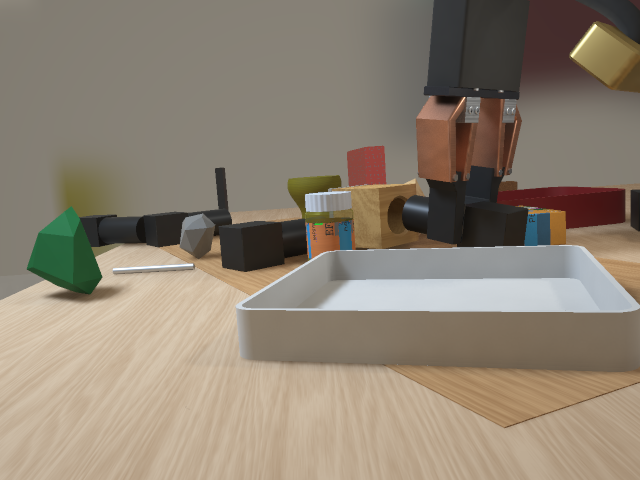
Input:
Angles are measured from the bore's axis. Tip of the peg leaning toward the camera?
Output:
Yes

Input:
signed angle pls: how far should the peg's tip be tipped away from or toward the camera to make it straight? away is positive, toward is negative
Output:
+1.6°

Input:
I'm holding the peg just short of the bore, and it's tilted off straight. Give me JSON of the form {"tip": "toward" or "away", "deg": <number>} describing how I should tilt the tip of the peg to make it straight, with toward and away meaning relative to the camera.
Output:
{"tip": "away", "deg": 1.6}

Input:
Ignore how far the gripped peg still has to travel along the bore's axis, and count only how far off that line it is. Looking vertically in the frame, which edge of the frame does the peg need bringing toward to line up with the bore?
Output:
The bottom edge

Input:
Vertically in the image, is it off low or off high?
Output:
High

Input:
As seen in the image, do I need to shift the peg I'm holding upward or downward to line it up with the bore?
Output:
downward

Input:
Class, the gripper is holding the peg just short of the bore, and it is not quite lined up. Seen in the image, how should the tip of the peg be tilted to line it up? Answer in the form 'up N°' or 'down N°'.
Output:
down 8.7°

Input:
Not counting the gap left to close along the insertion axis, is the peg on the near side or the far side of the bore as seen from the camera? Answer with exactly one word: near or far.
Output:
far
